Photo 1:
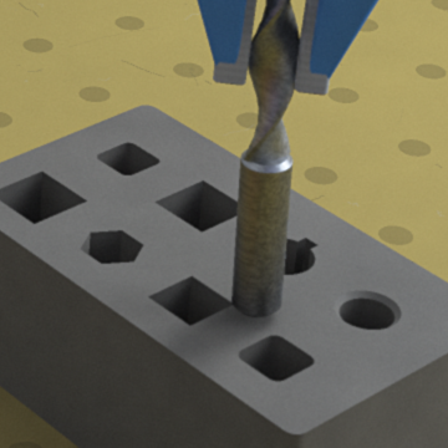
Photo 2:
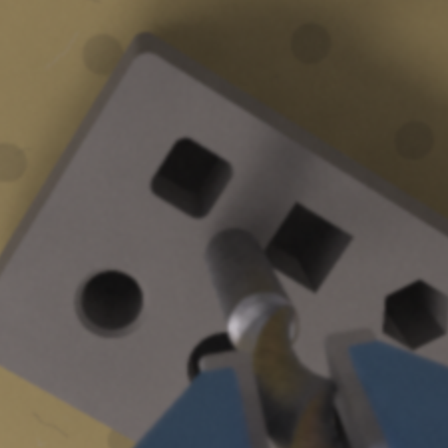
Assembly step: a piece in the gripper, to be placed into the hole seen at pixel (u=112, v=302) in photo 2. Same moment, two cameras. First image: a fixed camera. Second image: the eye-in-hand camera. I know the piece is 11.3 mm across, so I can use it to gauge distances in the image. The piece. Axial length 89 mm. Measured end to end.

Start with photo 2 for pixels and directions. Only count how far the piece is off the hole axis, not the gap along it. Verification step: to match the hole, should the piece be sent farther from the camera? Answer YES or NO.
YES

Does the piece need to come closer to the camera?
No.

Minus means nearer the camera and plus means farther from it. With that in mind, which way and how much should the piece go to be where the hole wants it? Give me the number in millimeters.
+7.8 mm

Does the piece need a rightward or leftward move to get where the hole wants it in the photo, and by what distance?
Leftward, 24.8 mm

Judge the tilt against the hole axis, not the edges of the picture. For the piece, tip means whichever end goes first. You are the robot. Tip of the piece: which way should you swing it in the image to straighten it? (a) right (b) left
a

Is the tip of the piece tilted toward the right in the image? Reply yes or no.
no

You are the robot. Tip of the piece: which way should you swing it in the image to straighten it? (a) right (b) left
a
